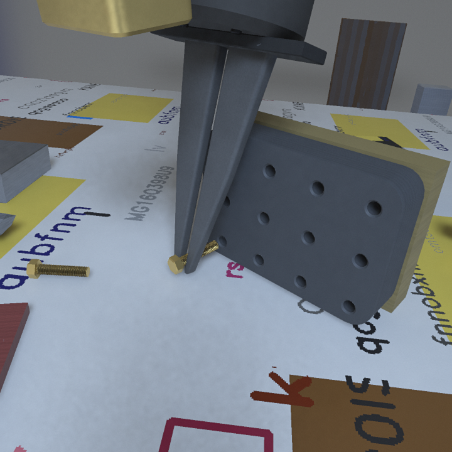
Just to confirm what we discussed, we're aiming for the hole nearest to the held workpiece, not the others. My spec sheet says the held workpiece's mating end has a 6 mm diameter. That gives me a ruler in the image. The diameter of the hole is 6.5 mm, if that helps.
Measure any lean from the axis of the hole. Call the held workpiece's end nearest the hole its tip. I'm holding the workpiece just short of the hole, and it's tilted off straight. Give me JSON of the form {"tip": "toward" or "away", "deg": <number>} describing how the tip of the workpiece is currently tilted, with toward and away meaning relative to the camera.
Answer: {"tip": "toward", "deg": 11}
